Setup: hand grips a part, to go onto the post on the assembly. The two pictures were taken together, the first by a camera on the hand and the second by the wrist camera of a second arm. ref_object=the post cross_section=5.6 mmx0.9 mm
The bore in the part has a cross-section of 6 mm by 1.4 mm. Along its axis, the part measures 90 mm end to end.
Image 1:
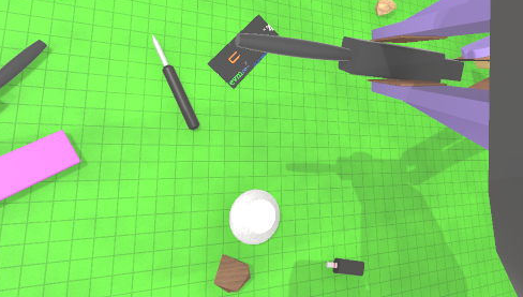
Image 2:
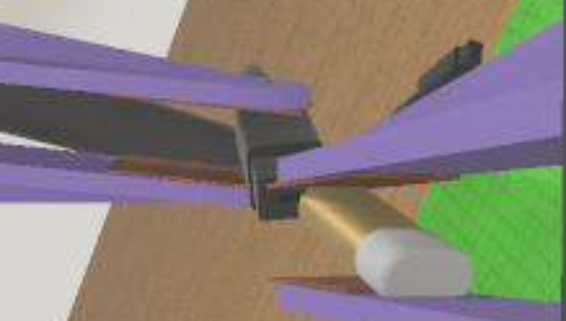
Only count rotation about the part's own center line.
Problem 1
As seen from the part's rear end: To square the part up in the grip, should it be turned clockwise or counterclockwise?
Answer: Counterclockwise
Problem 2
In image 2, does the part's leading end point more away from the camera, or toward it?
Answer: Toward
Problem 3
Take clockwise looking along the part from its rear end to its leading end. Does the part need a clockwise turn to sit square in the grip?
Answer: No
